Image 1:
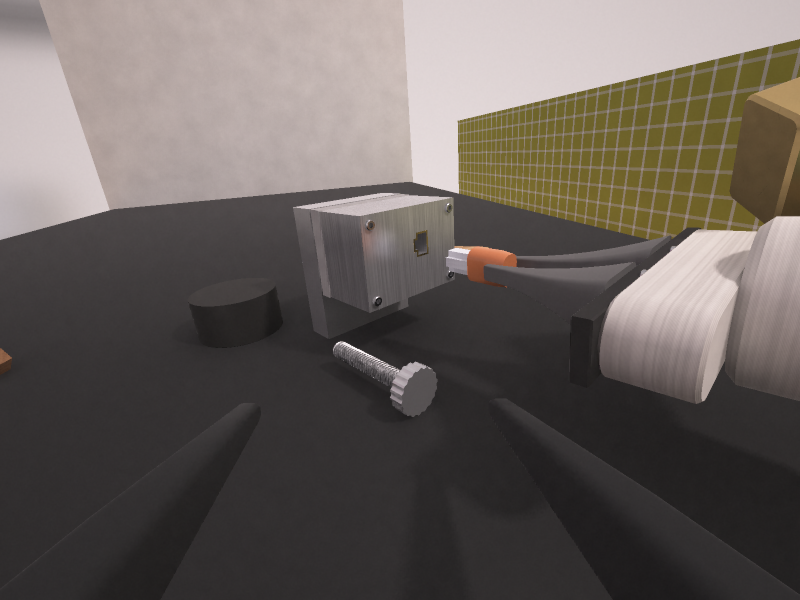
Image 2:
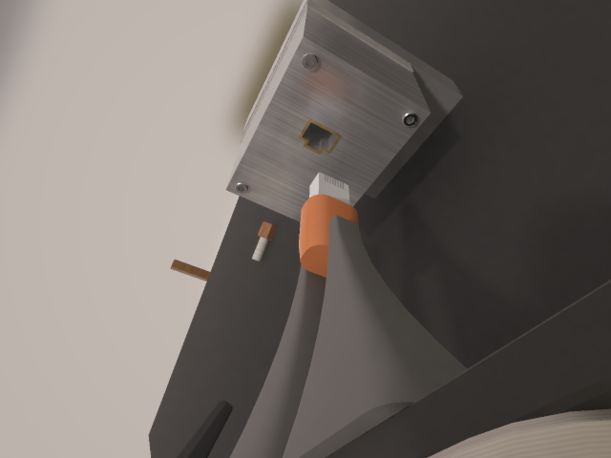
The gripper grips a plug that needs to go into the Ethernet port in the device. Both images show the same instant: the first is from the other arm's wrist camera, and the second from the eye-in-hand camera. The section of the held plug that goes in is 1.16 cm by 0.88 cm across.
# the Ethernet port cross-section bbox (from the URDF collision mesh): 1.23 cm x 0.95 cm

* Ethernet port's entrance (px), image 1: (422,243)
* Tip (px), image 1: (452,259)
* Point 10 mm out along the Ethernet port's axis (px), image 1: (434,245)
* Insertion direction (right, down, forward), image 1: [-0.67, -0.22, 0.71]
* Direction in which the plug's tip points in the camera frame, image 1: [-0.67, -0.22, 0.71]
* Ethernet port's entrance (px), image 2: (320,136)
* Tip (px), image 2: (329,185)
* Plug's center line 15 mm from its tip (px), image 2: (329,212)
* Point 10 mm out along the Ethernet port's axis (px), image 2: (319,150)
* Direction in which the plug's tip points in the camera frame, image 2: [0.04, -0.67, 0.74]
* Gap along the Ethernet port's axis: 25.3 mm
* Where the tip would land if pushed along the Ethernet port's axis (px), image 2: (328,147)
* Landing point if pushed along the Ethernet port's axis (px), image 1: (420,252)
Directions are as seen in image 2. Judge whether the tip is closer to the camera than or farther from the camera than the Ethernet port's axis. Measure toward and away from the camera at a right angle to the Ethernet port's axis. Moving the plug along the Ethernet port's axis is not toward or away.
Farther
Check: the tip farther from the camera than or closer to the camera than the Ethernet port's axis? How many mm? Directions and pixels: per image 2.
Farther, 4.7 mm
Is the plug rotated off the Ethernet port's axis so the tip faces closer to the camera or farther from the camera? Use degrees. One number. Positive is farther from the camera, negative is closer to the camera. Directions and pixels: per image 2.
0
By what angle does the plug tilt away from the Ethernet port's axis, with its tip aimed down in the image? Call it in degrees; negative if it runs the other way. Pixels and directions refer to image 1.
0
